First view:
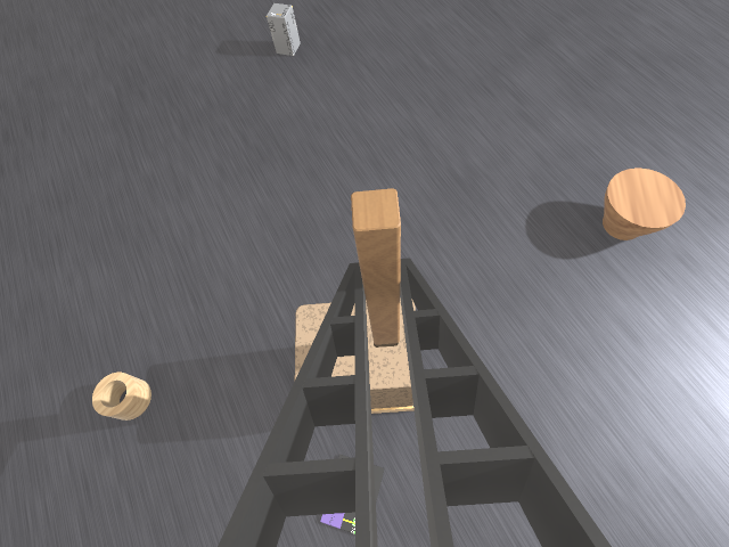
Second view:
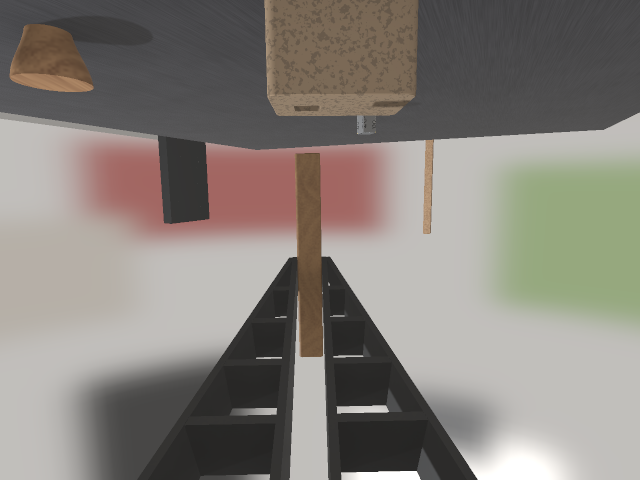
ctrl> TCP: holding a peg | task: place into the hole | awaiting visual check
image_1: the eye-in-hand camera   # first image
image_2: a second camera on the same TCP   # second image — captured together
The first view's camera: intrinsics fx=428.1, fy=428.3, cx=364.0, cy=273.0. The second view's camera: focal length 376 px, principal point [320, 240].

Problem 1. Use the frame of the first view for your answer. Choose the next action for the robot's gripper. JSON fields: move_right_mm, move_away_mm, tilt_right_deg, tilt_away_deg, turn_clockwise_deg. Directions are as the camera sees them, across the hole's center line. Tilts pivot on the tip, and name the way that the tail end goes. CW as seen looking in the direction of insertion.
{"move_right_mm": -0.3, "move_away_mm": 4.9, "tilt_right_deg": 0, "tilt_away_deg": 0, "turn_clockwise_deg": 0}
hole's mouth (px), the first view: [385, 334]
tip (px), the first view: [385, 331]
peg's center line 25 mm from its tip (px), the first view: [383, 309]
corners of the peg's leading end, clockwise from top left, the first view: [372, 320], [397, 318], [399, 343], [373, 345]
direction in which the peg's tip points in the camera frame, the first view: [0.07, 0.43, 0.90]
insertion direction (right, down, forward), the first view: [0.07, 0.44, 0.90]
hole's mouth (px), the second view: [307, 108]
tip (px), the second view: [307, 154]
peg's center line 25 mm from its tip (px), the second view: [308, 215]
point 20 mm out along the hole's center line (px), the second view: [308, 157]
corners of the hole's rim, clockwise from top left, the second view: [293, 105], [321, 105], [320, 111], [295, 111]
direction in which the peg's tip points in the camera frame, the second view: [-0.02, -0.99, -0.14]
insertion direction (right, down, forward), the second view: [-0.01, -0.99, -0.14]
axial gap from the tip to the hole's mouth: 19 mm
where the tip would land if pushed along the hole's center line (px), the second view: [306, 106]
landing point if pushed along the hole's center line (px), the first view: [386, 345]
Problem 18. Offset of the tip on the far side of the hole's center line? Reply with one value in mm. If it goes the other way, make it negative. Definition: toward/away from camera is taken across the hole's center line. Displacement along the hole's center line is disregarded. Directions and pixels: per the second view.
-5
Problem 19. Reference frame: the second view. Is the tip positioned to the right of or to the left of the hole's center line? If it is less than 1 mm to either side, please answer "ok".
ok
